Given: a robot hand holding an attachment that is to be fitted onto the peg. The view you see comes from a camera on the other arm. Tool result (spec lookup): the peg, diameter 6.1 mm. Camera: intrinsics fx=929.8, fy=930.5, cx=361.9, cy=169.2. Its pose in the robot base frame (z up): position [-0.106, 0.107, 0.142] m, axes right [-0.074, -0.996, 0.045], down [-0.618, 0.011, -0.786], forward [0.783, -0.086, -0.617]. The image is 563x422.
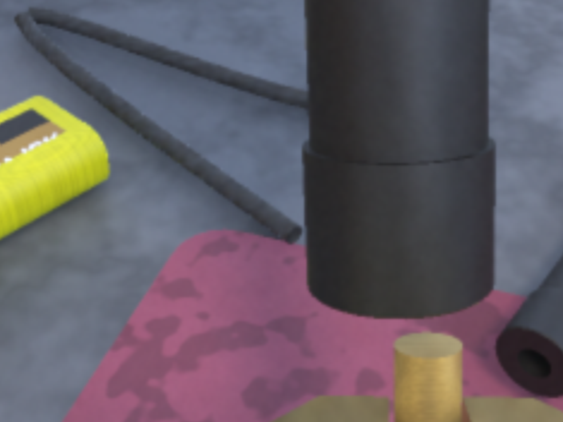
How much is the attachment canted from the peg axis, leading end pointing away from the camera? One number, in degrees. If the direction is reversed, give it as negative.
3
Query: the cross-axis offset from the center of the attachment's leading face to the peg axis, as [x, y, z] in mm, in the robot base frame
[0.7, -2.6, -0.3]
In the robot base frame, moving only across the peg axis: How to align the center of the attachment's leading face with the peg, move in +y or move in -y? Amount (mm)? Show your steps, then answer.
Move right ≈ 2.5 mm, along [-0.12, -0.99, 0.07]
Move away from the camera ≈ 1.1 mm, along [0.88, -0.14, -0.45]
y: 2.5 × -0.99 + 1.1 × -0.14 = -2.6 mm
So: -y, 2.6 mm
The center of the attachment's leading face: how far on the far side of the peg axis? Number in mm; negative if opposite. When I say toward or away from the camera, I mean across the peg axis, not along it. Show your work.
Leading end at (400, 284), peg at (428, 344)
Gap along the axis ≈ 5.9 mm
Pushed straight on, it lands at (400, 349)
Its miss has a component of 4.7 px towards the camera
Scale that way ≈ 4.28 px/mm
Offset = 4.7 / 4.28 = 1.1 mm
So: -1.1
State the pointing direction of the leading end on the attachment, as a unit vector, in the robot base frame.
[-0.42, -0.03, -0.91]
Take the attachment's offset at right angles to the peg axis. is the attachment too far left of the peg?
yes
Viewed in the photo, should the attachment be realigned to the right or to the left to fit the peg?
Right
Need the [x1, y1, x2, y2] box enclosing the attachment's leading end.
[307, 254, 494, 320]
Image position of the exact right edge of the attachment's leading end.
(493, 284)
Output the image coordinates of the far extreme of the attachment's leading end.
(401, 254)
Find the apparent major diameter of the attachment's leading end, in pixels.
186 px
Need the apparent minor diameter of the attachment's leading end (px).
66 px
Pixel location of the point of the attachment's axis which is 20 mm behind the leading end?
(397, 52)
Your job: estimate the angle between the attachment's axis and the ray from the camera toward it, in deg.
70 deg
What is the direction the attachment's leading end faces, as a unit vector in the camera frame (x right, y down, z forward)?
[0.02, 0.97, 0.23]
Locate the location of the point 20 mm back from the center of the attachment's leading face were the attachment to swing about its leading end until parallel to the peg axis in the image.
(401, 51)
